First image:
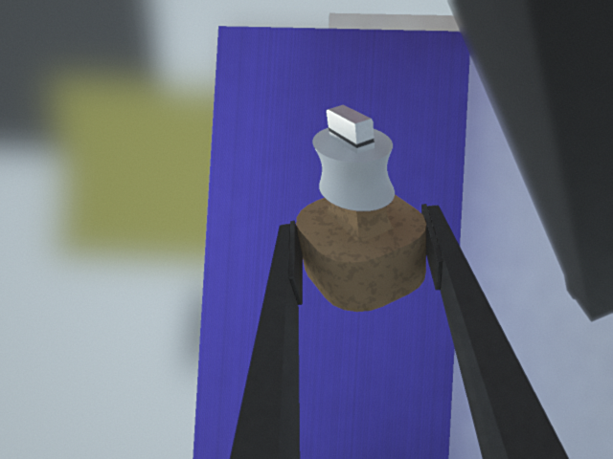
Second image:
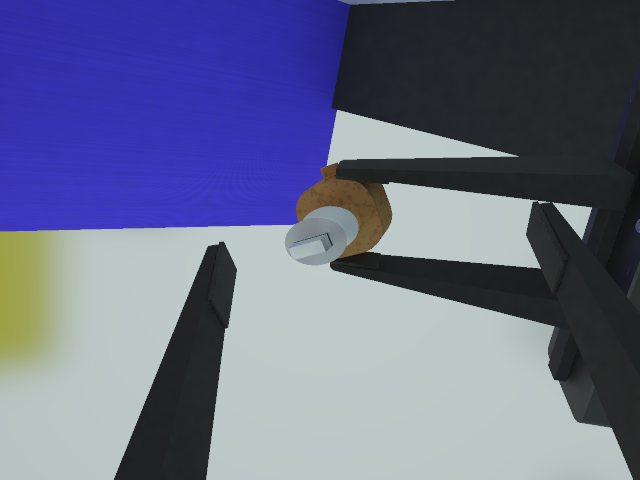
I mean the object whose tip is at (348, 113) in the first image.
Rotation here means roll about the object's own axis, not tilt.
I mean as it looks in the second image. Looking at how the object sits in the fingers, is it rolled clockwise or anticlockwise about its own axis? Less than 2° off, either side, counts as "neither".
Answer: anticlockwise
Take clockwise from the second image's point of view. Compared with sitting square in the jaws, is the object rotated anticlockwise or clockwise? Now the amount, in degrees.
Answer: anticlockwise, 27°
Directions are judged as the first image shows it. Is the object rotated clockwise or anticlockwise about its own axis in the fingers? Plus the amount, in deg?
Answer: anticlockwise, 27°
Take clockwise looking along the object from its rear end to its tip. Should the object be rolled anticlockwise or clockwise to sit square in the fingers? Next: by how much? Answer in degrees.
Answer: anticlockwise, 27°
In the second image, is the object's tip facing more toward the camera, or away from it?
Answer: toward
